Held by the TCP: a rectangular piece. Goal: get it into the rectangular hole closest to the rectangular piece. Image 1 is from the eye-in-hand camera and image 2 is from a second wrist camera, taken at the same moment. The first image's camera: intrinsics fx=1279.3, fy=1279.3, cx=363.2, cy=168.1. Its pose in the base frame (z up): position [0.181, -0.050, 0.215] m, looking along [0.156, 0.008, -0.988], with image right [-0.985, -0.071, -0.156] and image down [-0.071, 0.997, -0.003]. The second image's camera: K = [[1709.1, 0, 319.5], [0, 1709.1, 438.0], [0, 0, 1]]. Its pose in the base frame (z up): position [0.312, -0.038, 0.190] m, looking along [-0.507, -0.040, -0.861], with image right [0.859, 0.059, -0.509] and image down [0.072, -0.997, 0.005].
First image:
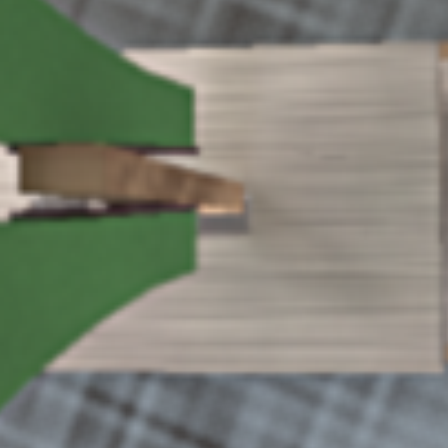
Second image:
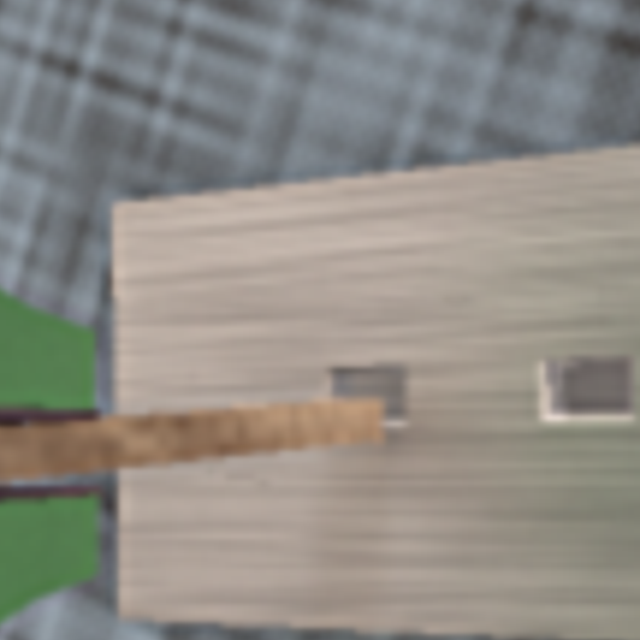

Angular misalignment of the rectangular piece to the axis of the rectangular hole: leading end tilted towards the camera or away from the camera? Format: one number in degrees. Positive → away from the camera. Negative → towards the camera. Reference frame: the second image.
-4
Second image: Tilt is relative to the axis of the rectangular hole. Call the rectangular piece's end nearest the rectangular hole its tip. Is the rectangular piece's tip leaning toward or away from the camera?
It's leaning toward the camera.
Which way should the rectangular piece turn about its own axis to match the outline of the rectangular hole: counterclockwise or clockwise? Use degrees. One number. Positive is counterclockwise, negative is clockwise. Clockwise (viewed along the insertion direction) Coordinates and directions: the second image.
0
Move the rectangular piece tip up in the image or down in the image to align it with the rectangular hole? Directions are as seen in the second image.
Up
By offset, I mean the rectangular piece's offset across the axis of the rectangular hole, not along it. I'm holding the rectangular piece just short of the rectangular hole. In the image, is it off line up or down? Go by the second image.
down
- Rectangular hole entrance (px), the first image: x=218, y=215
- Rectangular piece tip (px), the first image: x=217, y=198
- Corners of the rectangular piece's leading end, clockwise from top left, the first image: x=191, y=184, x=244, y=183, x=244, y=212, x=191, y=213
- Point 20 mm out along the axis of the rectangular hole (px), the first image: x=175, y=221
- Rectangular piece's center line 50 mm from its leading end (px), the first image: x=122, y=180
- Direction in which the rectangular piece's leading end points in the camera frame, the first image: [0.08, 0.06, 1.00]
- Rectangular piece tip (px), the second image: x=351, y=420
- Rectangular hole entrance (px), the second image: x=365, y=395
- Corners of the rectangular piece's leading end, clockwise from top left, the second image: x=320, y=400, x=381, y=398, x=383, y=440, x=322, y=441
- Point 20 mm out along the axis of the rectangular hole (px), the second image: x=257, y=391
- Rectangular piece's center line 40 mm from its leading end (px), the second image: x=71, y=445
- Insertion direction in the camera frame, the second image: [0.51, 0.00, 0.86]
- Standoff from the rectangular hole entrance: 2.0 mm
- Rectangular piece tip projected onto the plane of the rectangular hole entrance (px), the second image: x=361, y=420
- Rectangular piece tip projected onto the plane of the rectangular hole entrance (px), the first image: x=221, y=198
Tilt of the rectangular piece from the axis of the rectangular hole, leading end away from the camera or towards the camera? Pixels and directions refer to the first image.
Away
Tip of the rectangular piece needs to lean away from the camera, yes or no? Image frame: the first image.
No
